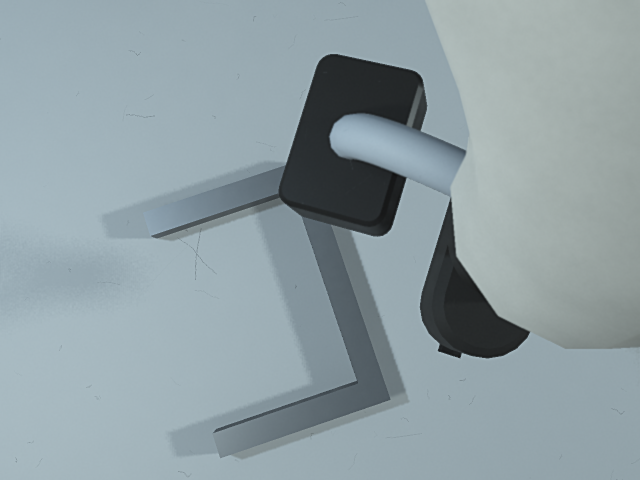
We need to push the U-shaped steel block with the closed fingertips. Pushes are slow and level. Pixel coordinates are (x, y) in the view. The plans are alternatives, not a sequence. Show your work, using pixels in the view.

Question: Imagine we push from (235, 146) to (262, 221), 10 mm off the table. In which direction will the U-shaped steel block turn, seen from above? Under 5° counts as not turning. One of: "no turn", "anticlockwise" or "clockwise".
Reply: Center of mass: (292, 296)
Looking along the push, its line passes 1 mm right of the center of mass.
That leaves almost no lever to turn it.
Answer: no turn

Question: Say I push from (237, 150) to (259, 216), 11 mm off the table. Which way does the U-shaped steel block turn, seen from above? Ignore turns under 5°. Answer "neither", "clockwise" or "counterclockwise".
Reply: Center of mass: (292, 296)
Looking along the push, its line passes 4 mm right of the center of mass.
That leaves almost no lever to turn it.
Answer: neither
